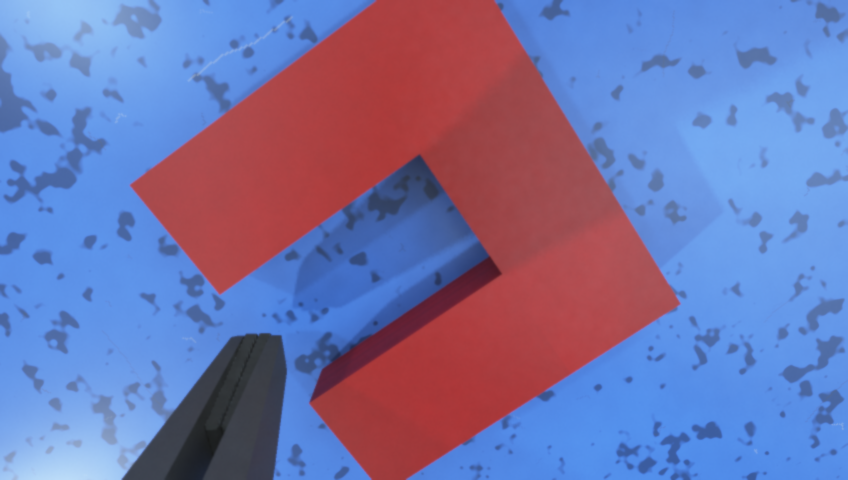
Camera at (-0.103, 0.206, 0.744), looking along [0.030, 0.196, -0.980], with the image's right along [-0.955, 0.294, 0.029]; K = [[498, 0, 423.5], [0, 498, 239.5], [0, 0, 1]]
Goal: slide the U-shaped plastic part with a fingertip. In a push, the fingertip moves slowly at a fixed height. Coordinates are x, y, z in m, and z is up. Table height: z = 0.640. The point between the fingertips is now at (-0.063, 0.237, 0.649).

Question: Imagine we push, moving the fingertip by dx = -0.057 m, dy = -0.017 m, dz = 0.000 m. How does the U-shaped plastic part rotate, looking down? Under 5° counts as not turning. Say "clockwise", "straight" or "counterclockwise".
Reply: straight
